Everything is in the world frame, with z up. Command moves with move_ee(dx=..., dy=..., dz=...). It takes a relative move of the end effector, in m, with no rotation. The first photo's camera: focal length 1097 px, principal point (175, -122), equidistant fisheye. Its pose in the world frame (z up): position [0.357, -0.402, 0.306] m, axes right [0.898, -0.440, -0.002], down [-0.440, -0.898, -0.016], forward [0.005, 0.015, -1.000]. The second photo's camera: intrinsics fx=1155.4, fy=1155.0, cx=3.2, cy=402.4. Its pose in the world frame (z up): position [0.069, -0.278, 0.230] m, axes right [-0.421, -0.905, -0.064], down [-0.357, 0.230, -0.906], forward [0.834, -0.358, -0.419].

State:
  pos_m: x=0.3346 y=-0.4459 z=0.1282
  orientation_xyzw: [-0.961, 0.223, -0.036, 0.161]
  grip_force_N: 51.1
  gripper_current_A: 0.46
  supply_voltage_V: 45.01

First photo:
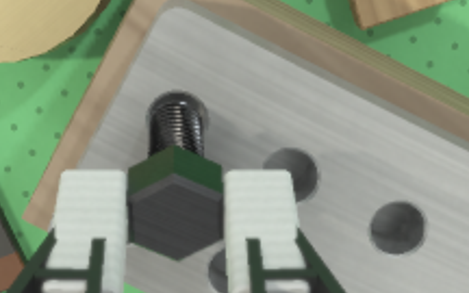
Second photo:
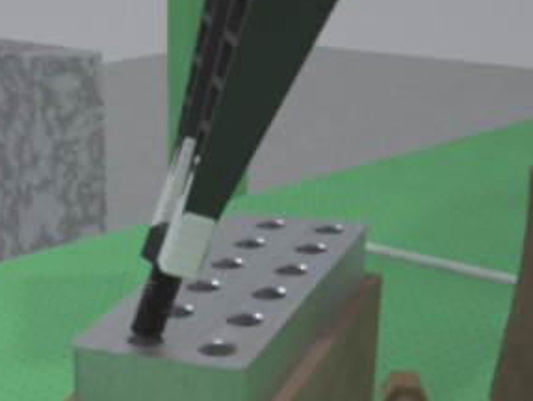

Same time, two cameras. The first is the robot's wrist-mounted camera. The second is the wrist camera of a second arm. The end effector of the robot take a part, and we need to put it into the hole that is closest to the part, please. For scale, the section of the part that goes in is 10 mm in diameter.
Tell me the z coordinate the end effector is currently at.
0.1282 m
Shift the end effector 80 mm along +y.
move_ee(dx=0.0000, dy=0.0800, dz=0.0000)
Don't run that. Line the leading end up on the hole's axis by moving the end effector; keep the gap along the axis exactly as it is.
move_ee(dx=0.0002, dy=-0.0002, dz=0.0000)
